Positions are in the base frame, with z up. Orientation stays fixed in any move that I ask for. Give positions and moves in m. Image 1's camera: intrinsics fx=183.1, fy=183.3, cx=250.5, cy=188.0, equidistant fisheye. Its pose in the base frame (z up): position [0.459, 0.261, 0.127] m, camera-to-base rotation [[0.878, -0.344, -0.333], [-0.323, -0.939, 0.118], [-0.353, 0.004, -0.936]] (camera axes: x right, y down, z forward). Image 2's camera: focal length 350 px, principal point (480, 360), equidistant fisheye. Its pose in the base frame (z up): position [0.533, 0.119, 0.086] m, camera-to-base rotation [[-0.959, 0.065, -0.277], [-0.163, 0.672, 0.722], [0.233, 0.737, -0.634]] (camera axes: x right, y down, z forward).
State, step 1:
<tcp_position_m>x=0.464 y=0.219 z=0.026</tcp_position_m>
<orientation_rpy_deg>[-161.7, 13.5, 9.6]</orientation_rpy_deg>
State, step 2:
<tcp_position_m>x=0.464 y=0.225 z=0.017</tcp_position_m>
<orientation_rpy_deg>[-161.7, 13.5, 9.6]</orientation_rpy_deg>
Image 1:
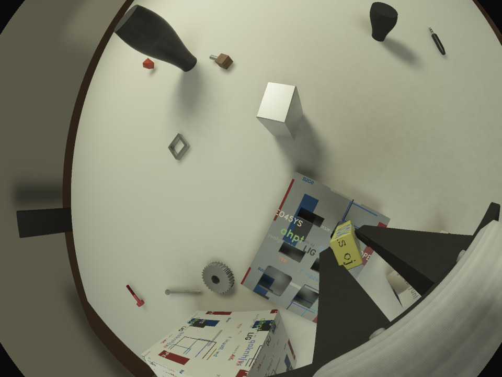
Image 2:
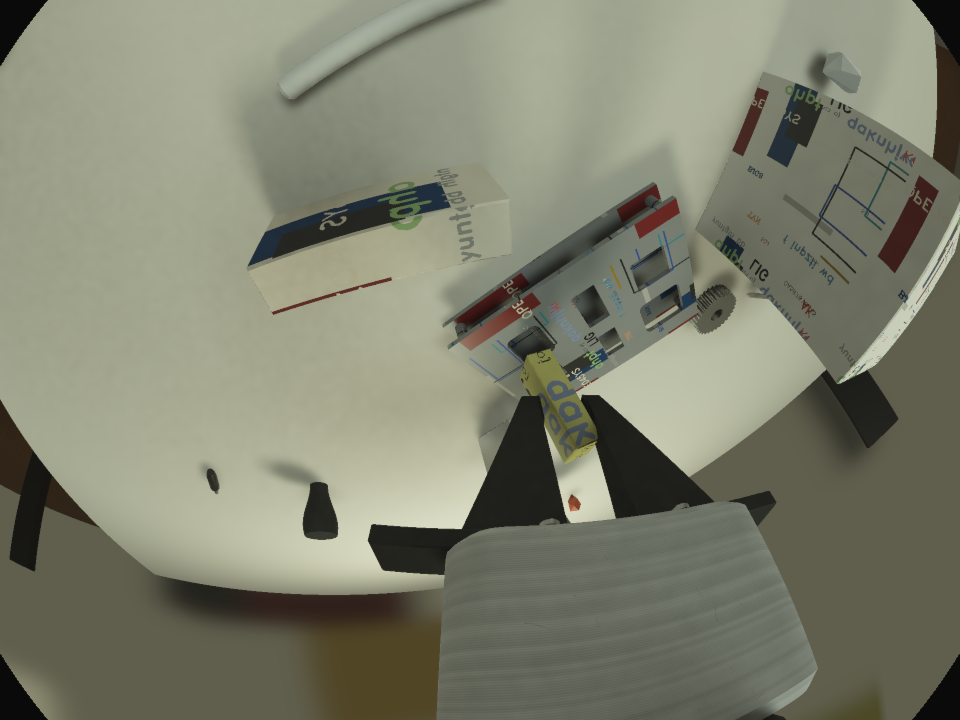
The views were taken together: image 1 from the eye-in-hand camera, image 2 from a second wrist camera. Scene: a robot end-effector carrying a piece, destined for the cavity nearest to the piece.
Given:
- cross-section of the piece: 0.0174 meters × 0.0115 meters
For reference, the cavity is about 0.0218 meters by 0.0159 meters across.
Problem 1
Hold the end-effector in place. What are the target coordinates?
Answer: x=0.464 y=0.225 z=0.017
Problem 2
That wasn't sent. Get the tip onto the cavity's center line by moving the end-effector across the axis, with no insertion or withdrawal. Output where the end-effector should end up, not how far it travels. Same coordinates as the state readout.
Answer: x=0.463 y=0.223 z=0.017
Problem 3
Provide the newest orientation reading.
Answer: [-161.7, 13.5, 9.6]
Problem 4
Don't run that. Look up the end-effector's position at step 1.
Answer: x=0.464 y=0.219 z=0.026
